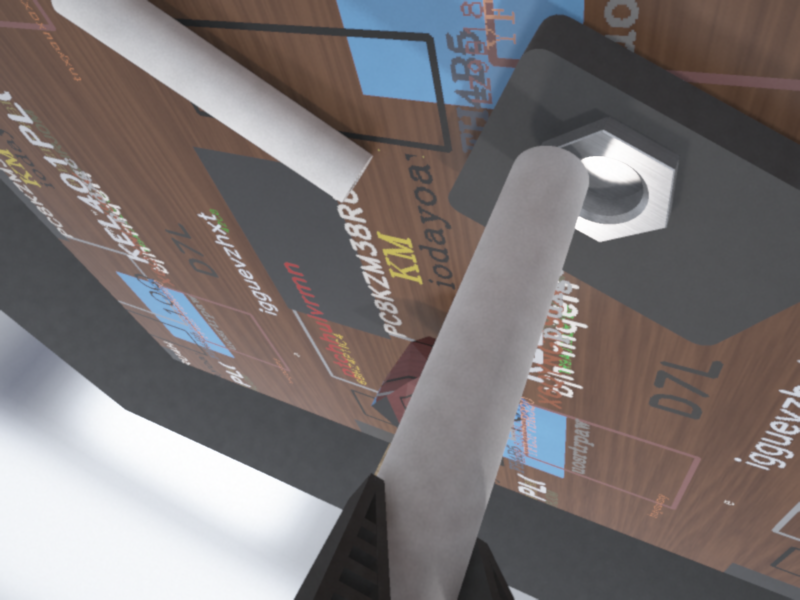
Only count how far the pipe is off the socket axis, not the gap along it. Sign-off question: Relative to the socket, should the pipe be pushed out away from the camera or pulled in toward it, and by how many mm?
Out away from the camera, 2.0 mm
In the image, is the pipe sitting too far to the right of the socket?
No
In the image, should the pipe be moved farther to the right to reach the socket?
Yes
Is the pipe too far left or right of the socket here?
left
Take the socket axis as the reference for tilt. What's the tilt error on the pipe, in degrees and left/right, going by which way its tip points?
3.1° left
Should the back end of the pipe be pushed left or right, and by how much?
Left, 3.1°
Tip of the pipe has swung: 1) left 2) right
1
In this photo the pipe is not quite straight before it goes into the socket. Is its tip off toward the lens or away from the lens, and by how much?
Away from the lens, 3.4°
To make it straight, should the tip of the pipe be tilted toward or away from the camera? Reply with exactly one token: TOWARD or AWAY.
TOWARD
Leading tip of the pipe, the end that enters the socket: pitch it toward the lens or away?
Toward the lens
